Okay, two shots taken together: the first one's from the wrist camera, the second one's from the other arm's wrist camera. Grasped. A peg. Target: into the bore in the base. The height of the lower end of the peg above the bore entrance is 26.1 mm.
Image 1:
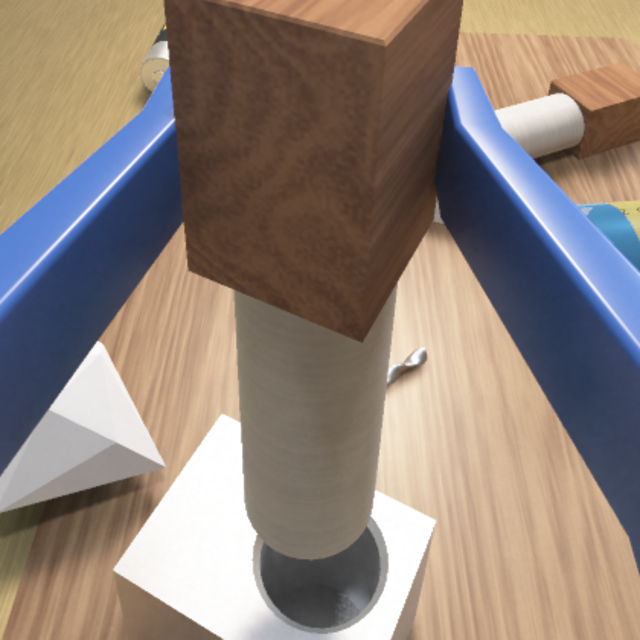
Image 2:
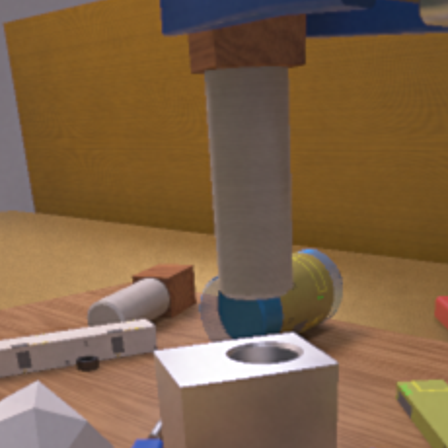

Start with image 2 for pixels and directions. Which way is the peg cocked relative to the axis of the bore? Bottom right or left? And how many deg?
1 degree right
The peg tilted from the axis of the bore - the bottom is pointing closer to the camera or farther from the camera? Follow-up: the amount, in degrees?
0 degrees
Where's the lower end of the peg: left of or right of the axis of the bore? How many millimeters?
2.6 mm left
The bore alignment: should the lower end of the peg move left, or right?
right
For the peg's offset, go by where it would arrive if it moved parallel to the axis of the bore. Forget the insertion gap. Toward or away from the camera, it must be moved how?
Away from the camera
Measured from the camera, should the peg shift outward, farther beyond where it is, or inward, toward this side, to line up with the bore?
Outward
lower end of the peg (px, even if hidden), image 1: [308, 497]
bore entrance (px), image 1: [320, 556]
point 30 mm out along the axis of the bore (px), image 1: [324, 488]
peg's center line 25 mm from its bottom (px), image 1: [310, 430]
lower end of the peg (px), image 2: [256, 292]
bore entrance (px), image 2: [264, 352]
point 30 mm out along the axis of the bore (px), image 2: [262, 280]
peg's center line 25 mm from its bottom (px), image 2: [253, 227]
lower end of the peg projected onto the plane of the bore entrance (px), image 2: [258, 354]
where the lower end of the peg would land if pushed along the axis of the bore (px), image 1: [306, 555]
